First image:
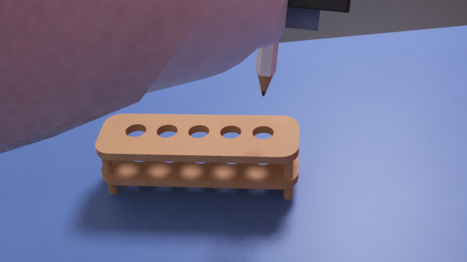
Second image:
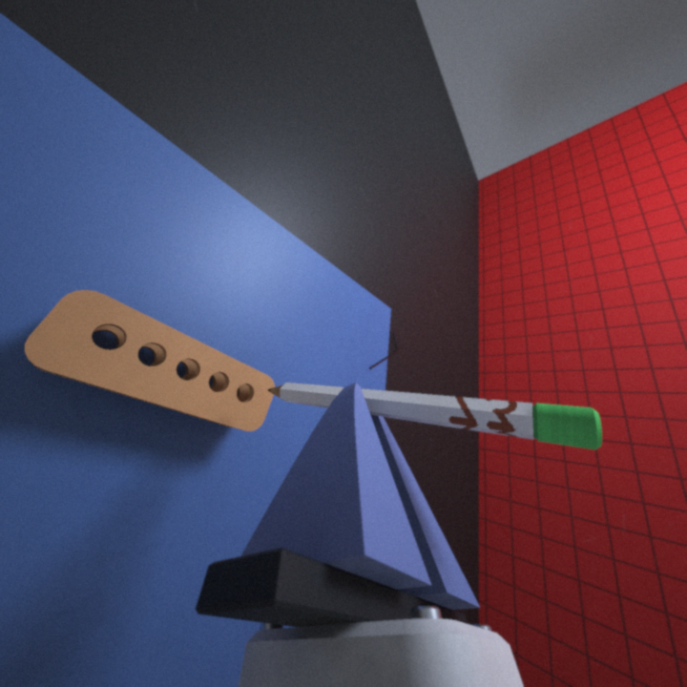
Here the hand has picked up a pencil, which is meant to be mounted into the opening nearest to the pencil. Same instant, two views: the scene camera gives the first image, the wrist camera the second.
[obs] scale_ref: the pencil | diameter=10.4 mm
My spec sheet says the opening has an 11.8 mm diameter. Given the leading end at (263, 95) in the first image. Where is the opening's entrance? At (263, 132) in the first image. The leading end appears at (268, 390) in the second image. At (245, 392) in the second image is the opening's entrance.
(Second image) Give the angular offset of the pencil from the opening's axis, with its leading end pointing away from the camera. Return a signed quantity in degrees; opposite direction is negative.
-5

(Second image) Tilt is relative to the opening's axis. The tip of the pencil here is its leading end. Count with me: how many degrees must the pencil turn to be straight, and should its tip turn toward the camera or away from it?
5 degrees, away from the camera.

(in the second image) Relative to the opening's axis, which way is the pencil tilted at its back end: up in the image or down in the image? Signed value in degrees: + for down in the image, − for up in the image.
3

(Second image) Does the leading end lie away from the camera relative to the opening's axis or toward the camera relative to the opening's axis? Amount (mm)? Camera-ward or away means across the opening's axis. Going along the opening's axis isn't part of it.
1.3 mm away

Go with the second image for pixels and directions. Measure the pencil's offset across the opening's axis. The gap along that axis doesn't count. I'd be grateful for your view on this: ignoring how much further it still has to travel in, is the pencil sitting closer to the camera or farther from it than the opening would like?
farther
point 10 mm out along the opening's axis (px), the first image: (262, 117)
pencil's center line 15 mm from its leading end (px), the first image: (265, 72)
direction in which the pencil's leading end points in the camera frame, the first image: [-0.05, 0.77, 0.63]
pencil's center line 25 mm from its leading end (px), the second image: (299, 393)
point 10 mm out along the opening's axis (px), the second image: (254, 393)
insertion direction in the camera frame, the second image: [-0.74, 0.11, 0.66]
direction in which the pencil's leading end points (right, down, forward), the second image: [-0.80, 0.04, 0.60]
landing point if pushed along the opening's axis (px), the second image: (247, 389)
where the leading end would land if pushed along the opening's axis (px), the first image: (264, 129)

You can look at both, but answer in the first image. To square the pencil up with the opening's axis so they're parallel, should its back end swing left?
yes

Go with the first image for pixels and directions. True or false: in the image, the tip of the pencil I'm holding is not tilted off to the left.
False
